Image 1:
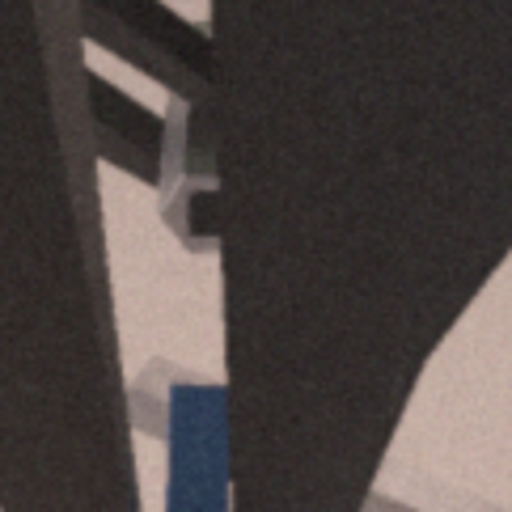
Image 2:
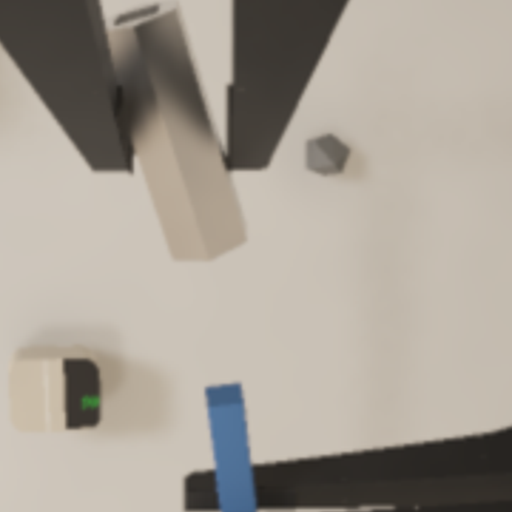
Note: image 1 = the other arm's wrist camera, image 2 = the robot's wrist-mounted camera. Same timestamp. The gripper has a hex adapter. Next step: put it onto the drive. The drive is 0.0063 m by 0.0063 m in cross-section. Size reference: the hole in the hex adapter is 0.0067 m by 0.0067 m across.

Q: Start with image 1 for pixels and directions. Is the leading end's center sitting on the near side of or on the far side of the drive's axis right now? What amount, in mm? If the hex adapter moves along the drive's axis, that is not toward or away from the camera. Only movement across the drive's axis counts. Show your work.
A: Image 1: leading end at (215, 214), drive at (199, 402)
Image 2: leading end at (210, 242), drive at (224, 394)
Let g be the gap along the axis, d the offset away from image 1's camera, and s the offset to the right in image 1
s ≈ 1.3 mm
In image 1 it looks 22.4 mm out along the axis: 0.79 g - 0.61 d = 22.4
In image 2 it looks 0.7 mm across the axis (right is positive): -1.0 d = 0.7
Solving: g = 27.8 mm, d = -0.7 mm
Final answer: 0.7 mm to the near side
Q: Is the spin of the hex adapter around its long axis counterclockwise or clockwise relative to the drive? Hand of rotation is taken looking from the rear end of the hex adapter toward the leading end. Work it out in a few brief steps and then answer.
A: Across its leading end, its midline runs from (160, 216) to (271, 213)
Matched to the drive, that would run from (160, 212) to (271, 216)
So it's rolled about 5° clockwise
Final answer: clockwise
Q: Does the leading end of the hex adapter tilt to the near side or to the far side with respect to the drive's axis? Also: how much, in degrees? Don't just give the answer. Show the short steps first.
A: Leading end at (215, 214)
10 mm back along its center line: (217, 168)
If it were straight, that would be at (216, 156)
The difference has a component of 10.4 px to the far side
At about 5.85 px/mm, that's 10.4 / 5.85 = 1.8 mm
Its rear end leans asin(1.8 / 10) = 10° that way, so its leading end points to the near side
Final answer: 10 deg to the near side
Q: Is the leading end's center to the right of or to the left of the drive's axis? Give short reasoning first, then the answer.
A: Leading end at (215, 214), drive at (199, 402)
Gap along the axis ≈ 27.7 mm
Pushed straight on, it lands at (212, 398)
Its miss has a component of 12.7 px right
Scale that way ≈ 9.44 px/mm
Offset = 12.7 / 9.44 = 1.3 mm
Final answer: right
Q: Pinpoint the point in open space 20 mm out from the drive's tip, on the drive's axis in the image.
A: (202, 265)
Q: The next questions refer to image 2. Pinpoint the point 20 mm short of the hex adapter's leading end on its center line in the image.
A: (172, 126)
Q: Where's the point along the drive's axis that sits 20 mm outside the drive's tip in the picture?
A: (211, 290)
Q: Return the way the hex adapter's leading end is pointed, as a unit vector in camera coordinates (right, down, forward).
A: [0.26, 0.85, 0.46]
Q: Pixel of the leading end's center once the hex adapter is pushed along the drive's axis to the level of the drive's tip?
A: (227, 389)
